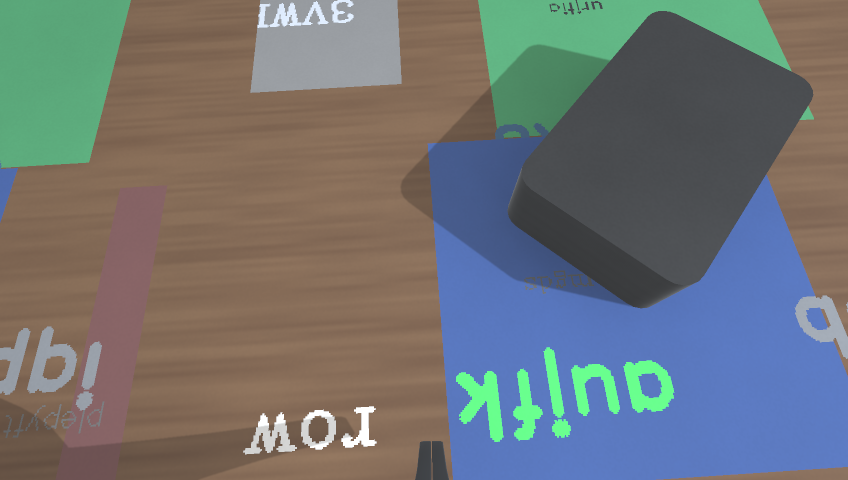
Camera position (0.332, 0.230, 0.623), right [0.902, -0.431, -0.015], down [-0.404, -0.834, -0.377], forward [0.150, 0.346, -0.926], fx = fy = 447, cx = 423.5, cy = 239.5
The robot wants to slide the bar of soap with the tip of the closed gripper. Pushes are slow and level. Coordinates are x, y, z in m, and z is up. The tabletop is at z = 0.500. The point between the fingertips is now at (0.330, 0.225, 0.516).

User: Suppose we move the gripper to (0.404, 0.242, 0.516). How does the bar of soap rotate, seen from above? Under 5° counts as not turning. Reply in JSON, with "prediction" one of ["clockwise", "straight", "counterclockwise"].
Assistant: {"prediction": "counterclockwise"}

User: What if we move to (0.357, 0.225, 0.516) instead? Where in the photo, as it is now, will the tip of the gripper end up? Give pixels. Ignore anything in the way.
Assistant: (540, 391)
